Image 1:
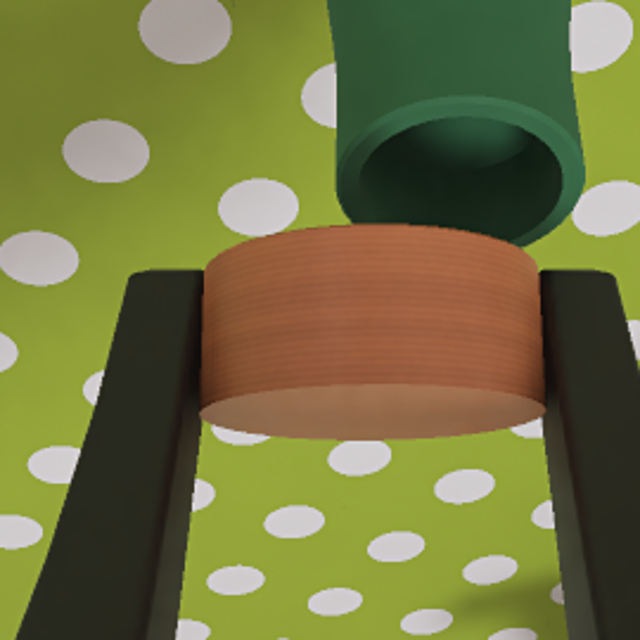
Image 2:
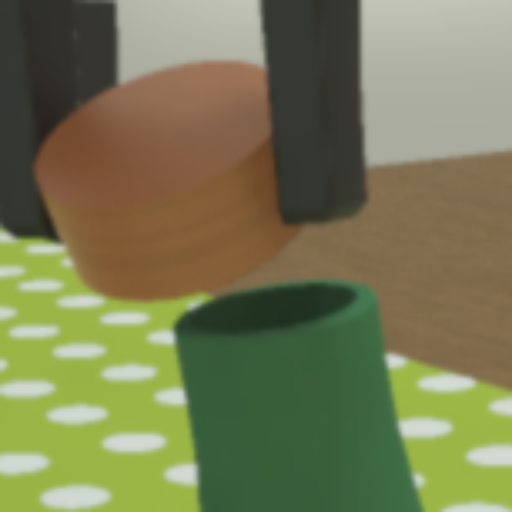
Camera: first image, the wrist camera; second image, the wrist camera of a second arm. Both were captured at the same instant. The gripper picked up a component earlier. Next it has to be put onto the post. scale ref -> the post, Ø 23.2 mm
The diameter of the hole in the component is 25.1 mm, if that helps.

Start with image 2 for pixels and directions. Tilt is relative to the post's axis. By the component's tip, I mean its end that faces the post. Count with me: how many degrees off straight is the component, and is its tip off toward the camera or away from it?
20 degrees, away from the camera.

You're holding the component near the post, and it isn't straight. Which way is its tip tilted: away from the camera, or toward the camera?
away

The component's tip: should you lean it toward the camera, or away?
toward

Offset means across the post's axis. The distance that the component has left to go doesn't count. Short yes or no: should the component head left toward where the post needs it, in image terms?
No

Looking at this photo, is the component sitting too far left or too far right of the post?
It's sitting too far left.

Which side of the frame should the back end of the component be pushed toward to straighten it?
Right

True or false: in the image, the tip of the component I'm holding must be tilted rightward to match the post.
False

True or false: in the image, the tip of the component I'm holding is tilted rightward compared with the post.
True

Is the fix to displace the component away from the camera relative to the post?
No
